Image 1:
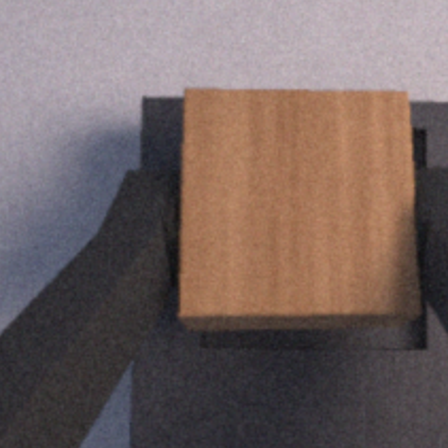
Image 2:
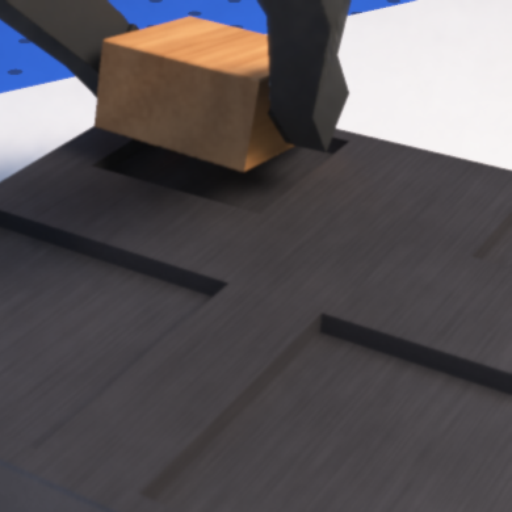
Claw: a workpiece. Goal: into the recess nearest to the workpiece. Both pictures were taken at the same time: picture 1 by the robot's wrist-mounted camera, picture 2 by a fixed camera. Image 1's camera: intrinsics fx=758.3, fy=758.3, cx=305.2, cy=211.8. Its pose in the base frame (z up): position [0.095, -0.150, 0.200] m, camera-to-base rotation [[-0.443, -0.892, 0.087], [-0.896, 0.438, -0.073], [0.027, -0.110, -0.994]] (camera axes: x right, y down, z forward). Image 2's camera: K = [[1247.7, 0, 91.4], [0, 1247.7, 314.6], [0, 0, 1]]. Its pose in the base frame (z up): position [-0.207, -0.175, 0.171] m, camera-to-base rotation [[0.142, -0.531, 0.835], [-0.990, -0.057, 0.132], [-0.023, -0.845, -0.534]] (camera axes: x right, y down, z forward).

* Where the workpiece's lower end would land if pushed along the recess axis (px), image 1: (292, 228)
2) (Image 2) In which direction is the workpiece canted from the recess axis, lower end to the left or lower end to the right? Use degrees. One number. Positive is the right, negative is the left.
-7
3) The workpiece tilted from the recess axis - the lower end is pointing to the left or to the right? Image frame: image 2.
Left
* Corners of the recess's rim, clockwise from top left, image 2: (90, 165), (190, 102), (350, 141), (260, 214)
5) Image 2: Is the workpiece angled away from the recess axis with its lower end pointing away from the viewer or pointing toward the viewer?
Toward
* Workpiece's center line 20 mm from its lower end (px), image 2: (219, 59)
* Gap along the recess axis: 4.6 mm
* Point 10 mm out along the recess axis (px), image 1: (317, 232)
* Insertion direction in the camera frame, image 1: [-0.03, 0.11, 0.99]
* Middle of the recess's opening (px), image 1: (315, 235)
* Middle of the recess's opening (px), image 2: (222, 153)
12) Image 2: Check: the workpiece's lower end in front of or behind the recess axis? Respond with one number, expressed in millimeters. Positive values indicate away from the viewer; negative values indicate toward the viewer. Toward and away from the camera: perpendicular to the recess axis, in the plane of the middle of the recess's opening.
+4.0
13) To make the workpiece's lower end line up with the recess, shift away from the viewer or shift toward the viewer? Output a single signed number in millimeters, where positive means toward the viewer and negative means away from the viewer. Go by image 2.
+4.0
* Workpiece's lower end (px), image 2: (208, 131)
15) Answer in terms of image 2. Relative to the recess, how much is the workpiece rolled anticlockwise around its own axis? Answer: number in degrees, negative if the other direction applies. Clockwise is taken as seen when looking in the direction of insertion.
+1
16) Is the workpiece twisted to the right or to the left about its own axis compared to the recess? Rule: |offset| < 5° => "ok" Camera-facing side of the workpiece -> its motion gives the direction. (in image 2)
ok
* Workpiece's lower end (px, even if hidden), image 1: (292, 227)
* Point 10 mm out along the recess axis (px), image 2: (223, 119)
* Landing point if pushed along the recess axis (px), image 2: (208, 146)
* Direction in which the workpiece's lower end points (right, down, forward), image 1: [-0.07, 0.26, 0.96]
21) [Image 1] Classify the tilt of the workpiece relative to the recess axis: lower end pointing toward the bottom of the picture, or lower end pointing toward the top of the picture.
Down
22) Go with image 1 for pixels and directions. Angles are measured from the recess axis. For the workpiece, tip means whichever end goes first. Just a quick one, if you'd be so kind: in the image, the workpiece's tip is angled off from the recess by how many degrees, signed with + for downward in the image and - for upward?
+9°
